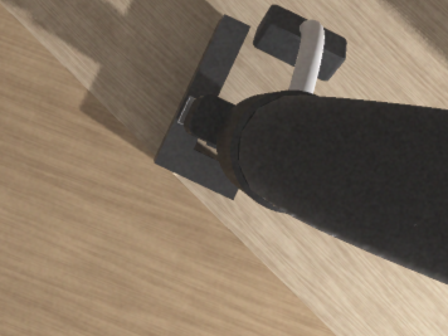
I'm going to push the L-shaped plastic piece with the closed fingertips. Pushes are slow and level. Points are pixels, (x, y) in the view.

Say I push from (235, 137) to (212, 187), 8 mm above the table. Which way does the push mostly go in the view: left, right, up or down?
down

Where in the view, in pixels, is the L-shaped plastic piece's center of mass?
(203, 115)

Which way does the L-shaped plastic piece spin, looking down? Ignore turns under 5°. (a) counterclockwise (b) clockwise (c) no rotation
b
